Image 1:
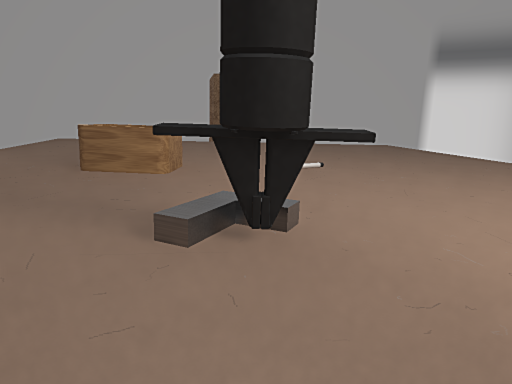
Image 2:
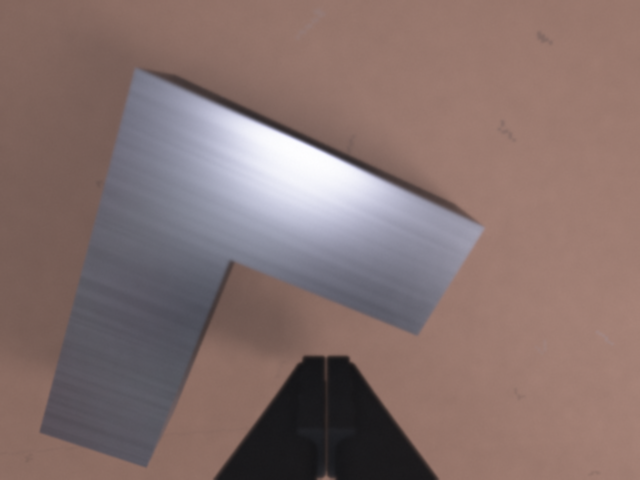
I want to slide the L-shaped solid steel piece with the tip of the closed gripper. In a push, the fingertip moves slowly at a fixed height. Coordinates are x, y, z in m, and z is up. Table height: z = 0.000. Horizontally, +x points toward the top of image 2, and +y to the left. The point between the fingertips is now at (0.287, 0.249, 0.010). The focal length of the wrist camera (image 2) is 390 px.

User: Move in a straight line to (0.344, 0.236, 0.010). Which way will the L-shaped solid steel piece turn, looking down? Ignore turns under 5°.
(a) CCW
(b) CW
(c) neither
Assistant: a
